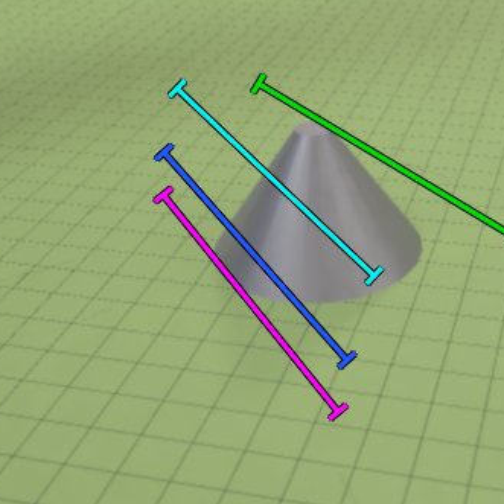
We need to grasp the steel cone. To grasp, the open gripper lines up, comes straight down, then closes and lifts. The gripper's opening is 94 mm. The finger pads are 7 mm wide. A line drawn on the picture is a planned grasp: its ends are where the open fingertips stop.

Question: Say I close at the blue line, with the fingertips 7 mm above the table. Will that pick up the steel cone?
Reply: No.
